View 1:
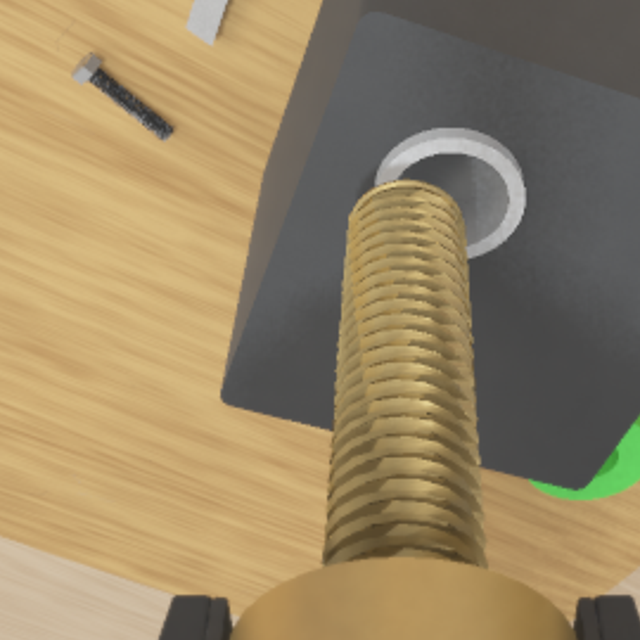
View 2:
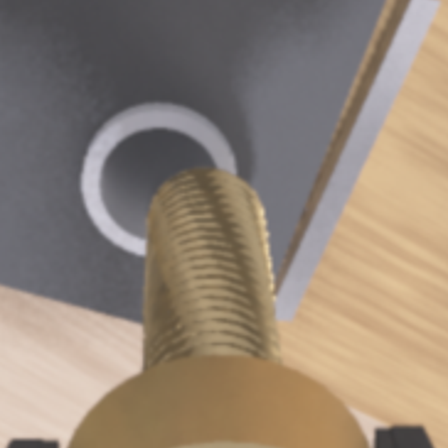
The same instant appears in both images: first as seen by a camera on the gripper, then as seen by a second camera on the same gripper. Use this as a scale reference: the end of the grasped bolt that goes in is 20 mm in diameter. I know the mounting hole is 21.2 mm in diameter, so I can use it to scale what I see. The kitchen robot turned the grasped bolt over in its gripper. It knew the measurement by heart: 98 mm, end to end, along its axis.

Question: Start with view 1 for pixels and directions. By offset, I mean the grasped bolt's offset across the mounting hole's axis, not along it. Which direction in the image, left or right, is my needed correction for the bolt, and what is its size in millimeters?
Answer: Right, 7.6 mm
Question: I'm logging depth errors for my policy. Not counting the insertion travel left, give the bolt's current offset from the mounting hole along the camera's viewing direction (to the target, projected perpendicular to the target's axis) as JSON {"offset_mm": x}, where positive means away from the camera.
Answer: {"offset_mm": -2.6}
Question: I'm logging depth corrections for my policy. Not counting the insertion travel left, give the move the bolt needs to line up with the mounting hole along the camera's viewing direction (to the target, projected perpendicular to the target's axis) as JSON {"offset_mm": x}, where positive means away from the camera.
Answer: {"offset_mm": 2.6}
